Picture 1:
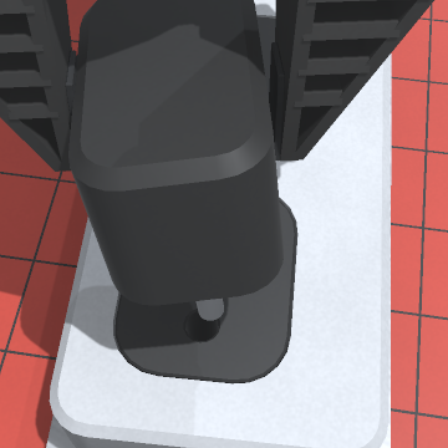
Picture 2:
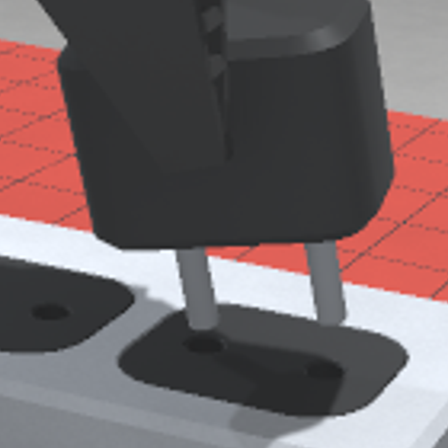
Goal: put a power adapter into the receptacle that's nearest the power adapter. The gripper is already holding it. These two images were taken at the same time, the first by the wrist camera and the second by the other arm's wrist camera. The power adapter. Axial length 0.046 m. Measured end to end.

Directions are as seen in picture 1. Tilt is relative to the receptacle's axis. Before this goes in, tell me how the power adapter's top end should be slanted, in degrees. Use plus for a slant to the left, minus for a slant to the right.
-5°
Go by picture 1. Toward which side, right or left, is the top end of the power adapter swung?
left
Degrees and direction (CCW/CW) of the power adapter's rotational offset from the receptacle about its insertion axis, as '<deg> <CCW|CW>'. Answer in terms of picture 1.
10 CCW
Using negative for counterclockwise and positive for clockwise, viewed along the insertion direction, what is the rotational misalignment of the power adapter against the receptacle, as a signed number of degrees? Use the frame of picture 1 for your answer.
-10°
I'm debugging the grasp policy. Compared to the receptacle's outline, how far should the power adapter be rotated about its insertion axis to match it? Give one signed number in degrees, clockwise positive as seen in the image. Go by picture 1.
10°
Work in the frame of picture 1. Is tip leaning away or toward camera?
toward
